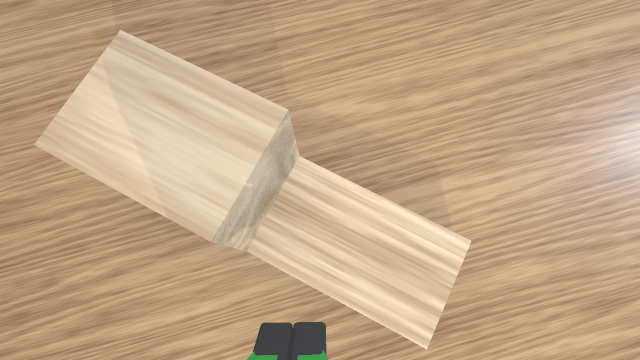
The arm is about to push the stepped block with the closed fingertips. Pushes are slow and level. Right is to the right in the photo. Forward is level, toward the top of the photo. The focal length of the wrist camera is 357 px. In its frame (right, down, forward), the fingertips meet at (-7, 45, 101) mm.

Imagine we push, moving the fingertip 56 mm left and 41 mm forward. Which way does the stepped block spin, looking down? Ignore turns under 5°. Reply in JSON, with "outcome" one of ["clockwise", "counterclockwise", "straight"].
{"outcome": "straight"}

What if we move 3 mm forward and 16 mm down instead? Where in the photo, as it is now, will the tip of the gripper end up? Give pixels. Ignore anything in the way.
(298, 319)
